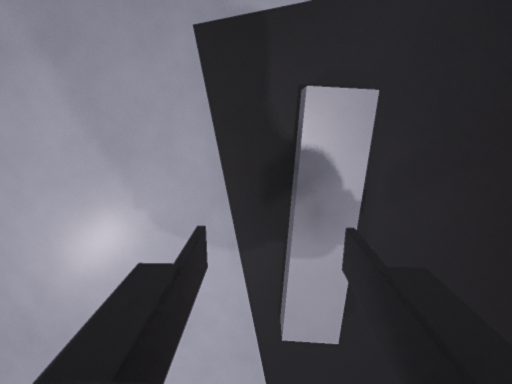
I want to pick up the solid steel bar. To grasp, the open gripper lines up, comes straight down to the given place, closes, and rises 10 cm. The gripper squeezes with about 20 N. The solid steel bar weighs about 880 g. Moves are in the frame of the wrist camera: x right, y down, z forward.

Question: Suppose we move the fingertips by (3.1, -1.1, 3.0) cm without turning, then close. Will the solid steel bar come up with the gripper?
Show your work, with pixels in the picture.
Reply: Open fingertips: (266, 219) and (377, 220)
Their height above the table: 0.9 cm
Way in: clear.
The fingers overlap it by 1.1 cm from their tips.
Width at the pads: 3.7 cm
Once gripped, the pads press on it head-on.
Weight: about 880 g
Center of mass: (320, 224), 0.3 cm horizontally from the middle of where it's gripped
The pads can hold that.
Answer: Yes.
